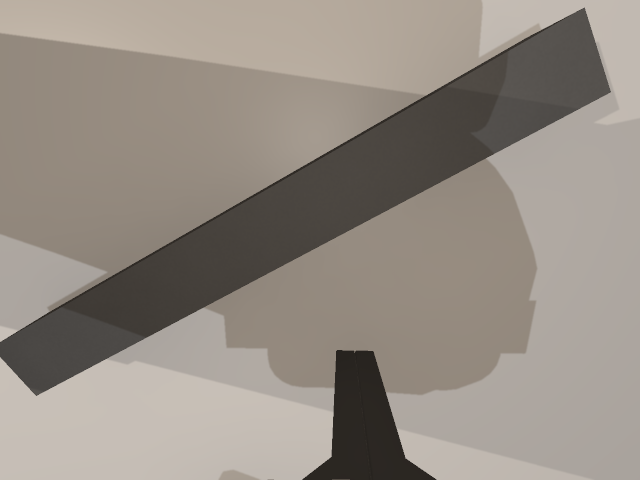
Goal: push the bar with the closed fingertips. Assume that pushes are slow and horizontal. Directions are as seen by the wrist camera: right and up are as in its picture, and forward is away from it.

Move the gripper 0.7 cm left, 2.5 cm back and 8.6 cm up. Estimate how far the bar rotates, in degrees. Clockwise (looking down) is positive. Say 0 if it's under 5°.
-25

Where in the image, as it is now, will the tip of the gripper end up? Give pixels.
(338, 80)
